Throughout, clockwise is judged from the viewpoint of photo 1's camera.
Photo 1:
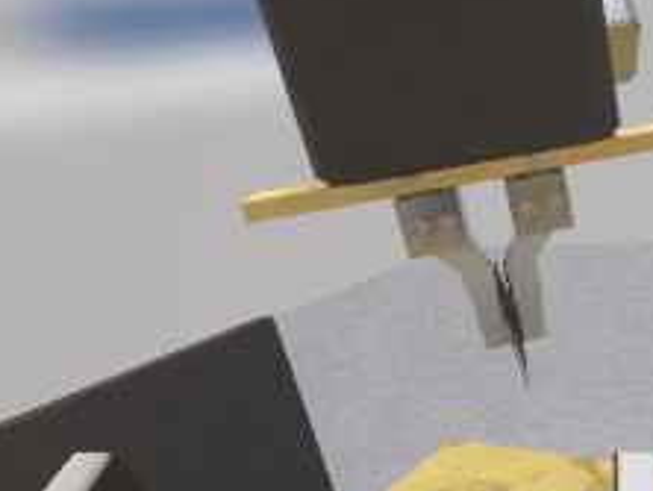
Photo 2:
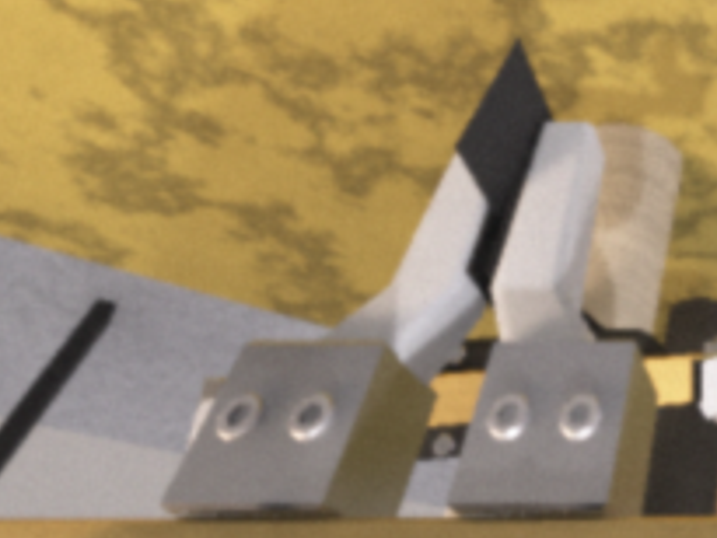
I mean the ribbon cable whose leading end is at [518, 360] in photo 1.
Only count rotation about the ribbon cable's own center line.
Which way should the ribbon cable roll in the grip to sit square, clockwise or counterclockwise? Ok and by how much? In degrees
Clockwise, 8°
